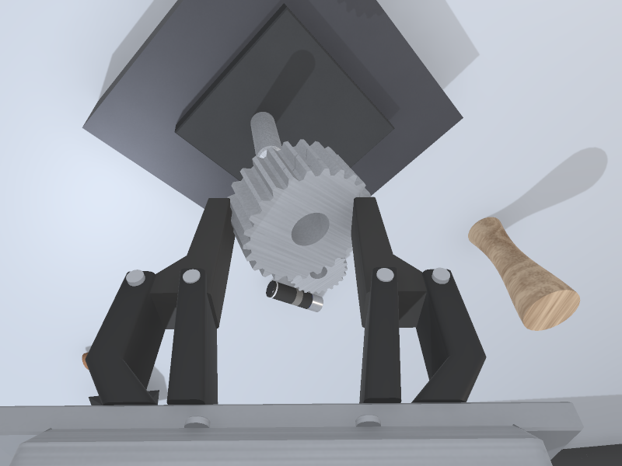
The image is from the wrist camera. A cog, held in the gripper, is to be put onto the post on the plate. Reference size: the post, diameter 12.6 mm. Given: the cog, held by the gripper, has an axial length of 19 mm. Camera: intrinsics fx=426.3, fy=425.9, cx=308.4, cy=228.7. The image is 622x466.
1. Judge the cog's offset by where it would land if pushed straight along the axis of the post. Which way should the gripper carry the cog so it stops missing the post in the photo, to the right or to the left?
It should carry it to the left.
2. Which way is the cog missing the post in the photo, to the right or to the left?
It's missing it to the right.
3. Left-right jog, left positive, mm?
3.6 mm
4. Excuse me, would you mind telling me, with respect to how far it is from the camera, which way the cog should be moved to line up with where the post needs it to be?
Farther from the camera
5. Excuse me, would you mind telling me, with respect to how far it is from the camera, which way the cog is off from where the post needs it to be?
Too near the camera
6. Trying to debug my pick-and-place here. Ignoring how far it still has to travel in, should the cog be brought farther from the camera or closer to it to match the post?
Farther
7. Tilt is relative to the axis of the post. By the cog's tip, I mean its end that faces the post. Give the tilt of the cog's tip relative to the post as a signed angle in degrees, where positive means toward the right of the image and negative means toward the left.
-13°
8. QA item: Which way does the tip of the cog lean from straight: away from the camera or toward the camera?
The tip leans 6° toward the camera.
